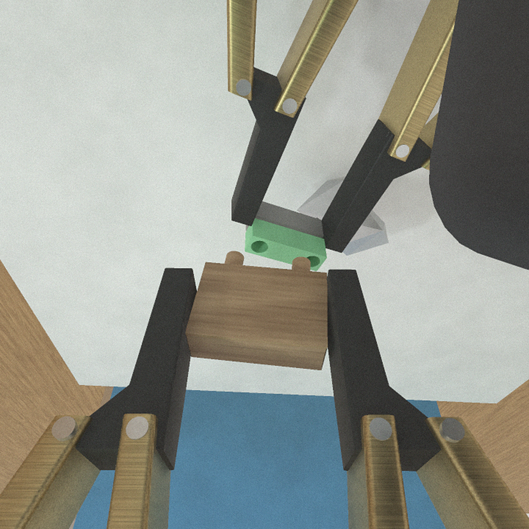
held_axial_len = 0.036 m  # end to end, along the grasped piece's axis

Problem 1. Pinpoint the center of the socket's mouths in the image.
(286, 254)
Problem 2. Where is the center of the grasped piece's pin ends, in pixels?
(268, 258)
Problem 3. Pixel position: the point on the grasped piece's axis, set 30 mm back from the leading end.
(257, 334)
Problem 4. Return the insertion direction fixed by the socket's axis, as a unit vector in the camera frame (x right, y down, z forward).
[0.00, -0.74, 0.67]
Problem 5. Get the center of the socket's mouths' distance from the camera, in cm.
15.1 cm
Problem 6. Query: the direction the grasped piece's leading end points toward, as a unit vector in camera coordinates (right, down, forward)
[0.11, -0.73, 0.68]
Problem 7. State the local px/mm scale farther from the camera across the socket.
1.7
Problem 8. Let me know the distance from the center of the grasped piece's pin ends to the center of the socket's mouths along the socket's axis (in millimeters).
15 mm
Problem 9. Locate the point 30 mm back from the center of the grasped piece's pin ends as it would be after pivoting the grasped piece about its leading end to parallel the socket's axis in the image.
(268, 335)
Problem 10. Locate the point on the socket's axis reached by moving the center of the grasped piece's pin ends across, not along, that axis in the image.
(287, 284)
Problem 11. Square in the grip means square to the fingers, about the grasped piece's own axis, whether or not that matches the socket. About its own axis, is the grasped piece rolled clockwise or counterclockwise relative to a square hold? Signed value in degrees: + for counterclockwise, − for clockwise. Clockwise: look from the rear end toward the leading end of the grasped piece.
0.0
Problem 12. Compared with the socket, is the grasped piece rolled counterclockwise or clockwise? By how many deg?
counterclockwise, 21.0 degrees
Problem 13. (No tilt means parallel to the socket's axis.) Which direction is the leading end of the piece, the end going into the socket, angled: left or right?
right
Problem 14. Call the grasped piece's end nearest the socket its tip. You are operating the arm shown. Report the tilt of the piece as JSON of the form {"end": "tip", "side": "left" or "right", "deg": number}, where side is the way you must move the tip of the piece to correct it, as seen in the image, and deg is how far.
{"end": "tip", "side": "left", "deg": 6.0}
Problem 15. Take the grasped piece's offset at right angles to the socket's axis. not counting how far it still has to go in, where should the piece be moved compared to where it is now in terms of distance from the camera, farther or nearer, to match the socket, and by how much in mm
farther, 14 mm
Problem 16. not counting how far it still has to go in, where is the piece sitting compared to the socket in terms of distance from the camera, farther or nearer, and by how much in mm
nearer, 14 mm
